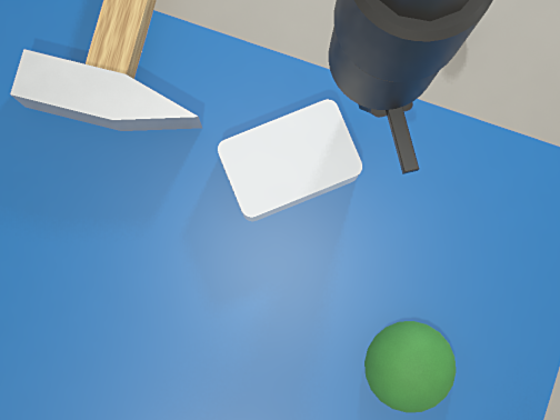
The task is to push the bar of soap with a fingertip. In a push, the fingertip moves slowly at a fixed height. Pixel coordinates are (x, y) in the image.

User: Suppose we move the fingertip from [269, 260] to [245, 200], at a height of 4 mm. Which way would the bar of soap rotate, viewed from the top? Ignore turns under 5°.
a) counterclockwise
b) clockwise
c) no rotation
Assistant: b
